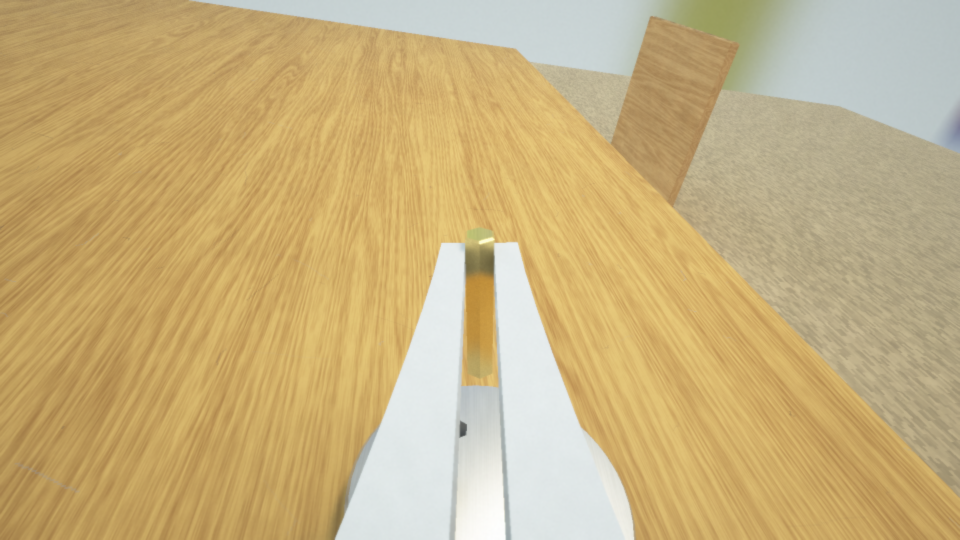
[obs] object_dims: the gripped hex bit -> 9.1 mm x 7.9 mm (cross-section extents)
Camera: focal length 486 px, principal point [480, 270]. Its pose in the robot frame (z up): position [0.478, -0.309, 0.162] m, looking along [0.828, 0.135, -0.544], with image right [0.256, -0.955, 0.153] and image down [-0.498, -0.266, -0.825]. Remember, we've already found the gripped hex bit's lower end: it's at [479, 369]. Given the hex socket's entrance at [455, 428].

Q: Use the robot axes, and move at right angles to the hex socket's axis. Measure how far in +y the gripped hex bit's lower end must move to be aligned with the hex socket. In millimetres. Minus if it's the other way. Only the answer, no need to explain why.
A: 4.6
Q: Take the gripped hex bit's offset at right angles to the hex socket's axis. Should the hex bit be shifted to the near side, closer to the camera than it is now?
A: No
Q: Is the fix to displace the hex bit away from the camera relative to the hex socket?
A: Yes
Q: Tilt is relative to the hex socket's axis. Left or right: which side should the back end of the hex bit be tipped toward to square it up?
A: Right
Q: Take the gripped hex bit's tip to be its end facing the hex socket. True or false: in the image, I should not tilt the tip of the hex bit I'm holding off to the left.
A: False
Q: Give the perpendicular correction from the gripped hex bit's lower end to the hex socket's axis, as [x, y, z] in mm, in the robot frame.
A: [2.6, 4.6, 0.0]
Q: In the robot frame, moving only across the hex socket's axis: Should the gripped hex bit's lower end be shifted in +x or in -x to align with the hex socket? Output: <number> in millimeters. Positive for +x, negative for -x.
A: 2.6
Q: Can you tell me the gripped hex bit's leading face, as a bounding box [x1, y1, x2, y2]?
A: [469, 361, 490, 378]
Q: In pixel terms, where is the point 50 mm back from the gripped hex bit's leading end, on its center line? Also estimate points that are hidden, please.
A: [479, 234]
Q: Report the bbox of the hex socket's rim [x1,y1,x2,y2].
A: [443, 418, 466, 439]
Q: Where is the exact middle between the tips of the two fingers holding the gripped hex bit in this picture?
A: [479, 254]
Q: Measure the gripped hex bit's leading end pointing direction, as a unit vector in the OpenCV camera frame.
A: [0.00, 0.84, 0.54]
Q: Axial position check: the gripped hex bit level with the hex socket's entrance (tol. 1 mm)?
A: no
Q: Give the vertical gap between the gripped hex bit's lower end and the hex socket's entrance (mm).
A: 34.7 mm
